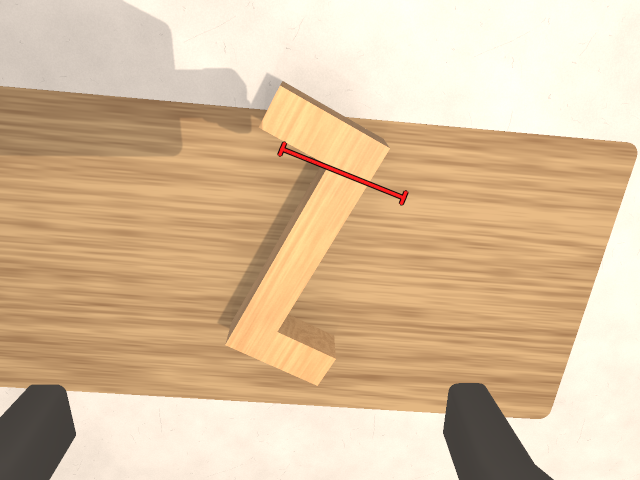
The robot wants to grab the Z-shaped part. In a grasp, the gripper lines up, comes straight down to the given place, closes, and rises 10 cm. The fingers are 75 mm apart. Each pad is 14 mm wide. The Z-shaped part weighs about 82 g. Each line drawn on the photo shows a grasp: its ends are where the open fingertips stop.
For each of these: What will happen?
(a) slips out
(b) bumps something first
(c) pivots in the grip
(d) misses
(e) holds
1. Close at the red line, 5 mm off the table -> e
